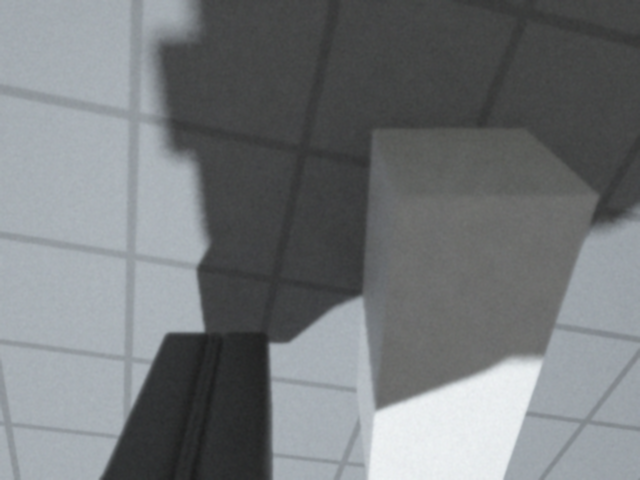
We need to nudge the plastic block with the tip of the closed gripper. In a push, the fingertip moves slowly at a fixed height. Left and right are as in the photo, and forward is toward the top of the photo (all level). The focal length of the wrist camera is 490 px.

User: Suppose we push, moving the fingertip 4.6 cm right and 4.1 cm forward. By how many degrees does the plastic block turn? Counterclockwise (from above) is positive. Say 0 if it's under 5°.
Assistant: -28

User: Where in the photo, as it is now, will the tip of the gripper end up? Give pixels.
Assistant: (467, 199)

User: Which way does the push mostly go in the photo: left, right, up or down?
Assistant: right

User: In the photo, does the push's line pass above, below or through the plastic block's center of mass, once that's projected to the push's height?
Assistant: Above it

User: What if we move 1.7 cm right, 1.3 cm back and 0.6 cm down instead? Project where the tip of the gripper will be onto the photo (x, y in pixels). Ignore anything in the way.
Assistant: (300, 390)
